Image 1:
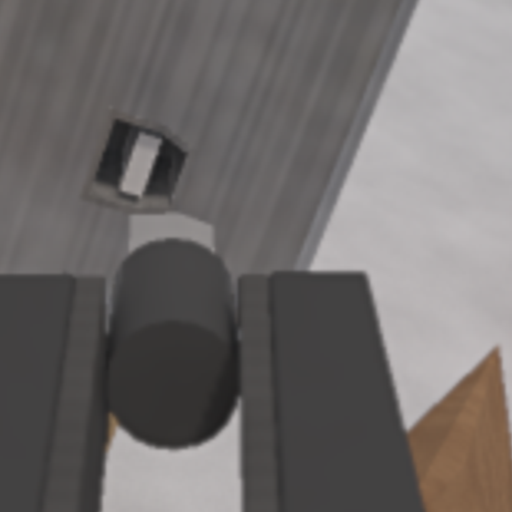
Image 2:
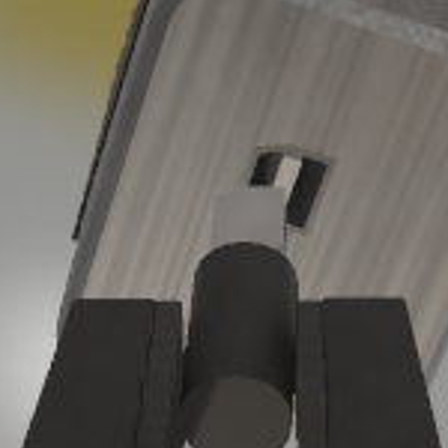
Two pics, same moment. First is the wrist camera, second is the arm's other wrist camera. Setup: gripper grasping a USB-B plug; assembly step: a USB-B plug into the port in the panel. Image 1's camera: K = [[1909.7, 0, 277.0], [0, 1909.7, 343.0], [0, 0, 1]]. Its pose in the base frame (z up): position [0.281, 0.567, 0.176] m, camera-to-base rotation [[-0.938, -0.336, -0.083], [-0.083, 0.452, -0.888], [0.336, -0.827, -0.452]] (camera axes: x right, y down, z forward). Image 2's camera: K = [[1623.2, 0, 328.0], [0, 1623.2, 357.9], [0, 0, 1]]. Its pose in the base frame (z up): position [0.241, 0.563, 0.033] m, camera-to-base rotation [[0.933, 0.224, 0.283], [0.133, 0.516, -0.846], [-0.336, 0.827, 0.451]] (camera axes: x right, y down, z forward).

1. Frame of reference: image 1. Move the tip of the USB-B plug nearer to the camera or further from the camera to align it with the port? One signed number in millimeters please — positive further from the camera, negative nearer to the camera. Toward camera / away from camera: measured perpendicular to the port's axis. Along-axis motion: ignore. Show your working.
Image 1: tip at [172, 255], port at [140, 168]
Image 2: tip at [251, 217], port at [283, 186]
Let g be the gap along the axis, d the offset away from image 1's camera, and s the offset to the right in image 1
s ≈ 3.6 mm
In image 1 it looks 7.6 mm out along the axis: 0.41 g + 0.91 d - 0.02 s = 7.6
In image 2 it looks 3.2 mm out along the axis: 0.39 g - 0.92 d - 0.08 s = 3.2
Solving: g = 14.0 mm, d = 2.1 mm
So: -2.1

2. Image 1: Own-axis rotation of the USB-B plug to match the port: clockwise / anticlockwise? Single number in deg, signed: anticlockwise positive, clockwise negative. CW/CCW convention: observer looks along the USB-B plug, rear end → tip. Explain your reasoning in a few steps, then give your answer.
Across its tip, its midline runs from [132, 255] to [212, 254]
Matched to the port, that would run from [134, 243] to [210, 267]
So it's rolled about 19° anticlockwise
So: -19

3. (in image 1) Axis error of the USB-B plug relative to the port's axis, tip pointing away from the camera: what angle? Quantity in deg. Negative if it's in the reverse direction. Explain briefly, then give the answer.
If it were straight, the USB-B plug would be seen about 27° from end-on
It's seen about 17° from end-on
Its rear end leans 27 - 17 = 10° nearer to the camera, so its tip points further from the camera
So: 10

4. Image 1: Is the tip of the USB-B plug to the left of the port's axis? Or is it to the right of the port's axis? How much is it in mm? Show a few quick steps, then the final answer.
Tip at [172, 255], port at [140, 168]
Gap along the axis ≈ 13.9 mm
Pushed straight in, it lands at [175, 191]
Its miss has a component of 37.3 px to the right
Scale that way ≈ 10.29 px/mm
Offset = 37.3 / 10.29 = 3.6 mm
So: 3.6 mm right

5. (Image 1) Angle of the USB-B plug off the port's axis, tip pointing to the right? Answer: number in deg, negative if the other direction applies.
-1

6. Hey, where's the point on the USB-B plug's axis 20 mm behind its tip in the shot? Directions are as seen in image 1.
[173, 328]

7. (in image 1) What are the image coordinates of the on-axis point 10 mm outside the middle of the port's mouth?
[136, 212]

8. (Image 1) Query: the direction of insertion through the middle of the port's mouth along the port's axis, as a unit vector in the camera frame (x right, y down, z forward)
[-0.03, -0.49, 0.87]

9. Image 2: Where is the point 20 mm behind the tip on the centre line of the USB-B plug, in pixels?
[242, 332]

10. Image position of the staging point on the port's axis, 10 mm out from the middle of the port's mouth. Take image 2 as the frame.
[283, 223]

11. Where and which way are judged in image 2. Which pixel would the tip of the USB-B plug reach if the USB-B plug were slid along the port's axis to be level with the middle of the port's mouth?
[253, 166]

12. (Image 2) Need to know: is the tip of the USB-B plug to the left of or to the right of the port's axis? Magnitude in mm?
3.5 mm left

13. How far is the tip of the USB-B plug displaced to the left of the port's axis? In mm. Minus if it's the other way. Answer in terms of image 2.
3.5

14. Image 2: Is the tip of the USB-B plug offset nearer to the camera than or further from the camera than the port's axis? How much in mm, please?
2.4 mm nearer

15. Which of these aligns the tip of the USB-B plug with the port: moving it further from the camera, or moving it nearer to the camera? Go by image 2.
Further

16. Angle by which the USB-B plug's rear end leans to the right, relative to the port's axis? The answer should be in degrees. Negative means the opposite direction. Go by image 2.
-1
